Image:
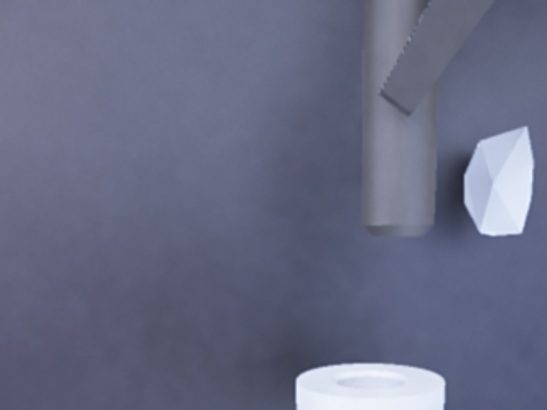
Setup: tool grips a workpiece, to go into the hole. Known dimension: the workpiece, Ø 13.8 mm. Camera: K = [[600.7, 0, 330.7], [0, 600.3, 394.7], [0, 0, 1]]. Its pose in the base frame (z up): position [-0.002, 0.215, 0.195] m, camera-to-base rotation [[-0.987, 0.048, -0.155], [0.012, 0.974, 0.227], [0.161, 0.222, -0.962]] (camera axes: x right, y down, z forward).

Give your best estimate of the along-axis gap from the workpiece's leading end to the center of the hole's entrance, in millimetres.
27.8 mm

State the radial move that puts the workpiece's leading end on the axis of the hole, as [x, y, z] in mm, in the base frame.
[5.4, 0.0, 1.1]

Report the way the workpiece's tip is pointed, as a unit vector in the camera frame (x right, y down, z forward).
[0.01, 0.97, 0.26]

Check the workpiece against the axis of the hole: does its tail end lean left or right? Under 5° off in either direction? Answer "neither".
neither

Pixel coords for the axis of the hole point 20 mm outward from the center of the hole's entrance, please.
[371, 278]

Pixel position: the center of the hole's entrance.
[369, 379]

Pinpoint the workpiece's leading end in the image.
[397, 236]

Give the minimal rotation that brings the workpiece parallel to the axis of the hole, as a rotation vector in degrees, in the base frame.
[0, 0, 0]

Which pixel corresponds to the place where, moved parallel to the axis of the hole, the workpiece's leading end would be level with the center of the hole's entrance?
[394, 376]

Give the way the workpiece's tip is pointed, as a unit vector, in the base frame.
[0.00, 1.00, -0.03]

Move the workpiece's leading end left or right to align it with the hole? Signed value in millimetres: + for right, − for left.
-4.9

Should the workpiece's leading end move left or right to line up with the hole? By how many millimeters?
Left, 4.9 mm

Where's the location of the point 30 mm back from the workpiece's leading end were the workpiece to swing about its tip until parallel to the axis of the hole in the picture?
[401, 63]

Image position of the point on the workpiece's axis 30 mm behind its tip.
[401, 63]

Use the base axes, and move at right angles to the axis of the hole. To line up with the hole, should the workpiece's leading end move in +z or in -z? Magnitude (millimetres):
+z, 1.1 mm
